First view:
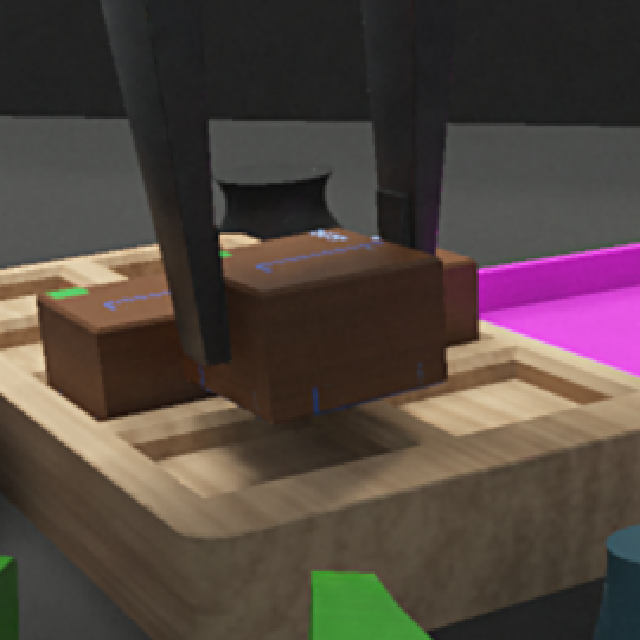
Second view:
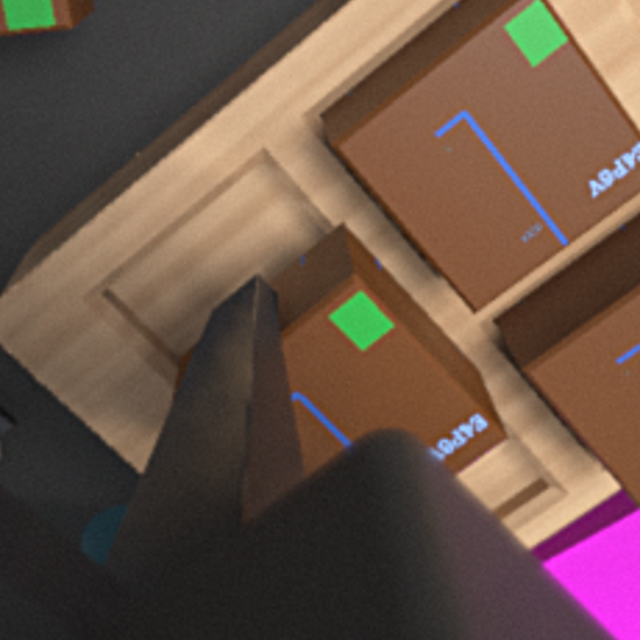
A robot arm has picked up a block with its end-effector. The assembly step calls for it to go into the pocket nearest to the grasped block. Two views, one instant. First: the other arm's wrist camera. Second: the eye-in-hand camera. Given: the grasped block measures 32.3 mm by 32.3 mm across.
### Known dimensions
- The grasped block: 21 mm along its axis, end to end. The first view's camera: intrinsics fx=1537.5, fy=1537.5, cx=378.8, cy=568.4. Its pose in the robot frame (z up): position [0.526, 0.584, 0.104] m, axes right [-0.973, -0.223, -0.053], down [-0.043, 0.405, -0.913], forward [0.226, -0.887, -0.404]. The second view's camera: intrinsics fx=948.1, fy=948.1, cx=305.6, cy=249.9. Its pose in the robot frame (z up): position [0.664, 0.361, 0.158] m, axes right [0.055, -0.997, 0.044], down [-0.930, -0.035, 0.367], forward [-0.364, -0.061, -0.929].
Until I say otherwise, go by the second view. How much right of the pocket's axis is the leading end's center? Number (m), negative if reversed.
0.0118

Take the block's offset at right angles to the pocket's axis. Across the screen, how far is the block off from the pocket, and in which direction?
11.8 mm to the right

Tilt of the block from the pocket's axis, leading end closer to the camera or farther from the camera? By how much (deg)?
0°

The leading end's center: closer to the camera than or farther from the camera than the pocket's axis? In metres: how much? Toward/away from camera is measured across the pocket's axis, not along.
Farther, 0.0068 m

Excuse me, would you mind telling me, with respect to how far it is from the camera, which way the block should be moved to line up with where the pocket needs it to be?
Nearer the camera
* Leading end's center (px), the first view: [313, 382]
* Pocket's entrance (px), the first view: [262, 439]
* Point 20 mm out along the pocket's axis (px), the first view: [251, 317]
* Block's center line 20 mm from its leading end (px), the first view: [303, 262]
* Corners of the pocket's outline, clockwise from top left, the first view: [128, 433], [306, 394], [403, 444], [210, 491]
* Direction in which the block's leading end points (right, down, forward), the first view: [0.06, 0.91, 0.41]
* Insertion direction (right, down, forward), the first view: [0.05, 0.91, 0.40]
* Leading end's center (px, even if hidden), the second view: [330, 360]
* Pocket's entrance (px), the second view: [250, 309]
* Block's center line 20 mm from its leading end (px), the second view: [339, 430]
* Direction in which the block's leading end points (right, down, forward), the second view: [-0.04, -0.36, 0.93]
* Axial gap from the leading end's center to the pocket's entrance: 0.0057 m
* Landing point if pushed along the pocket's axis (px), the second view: [328, 343]
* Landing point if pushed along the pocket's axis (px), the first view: [315, 415]
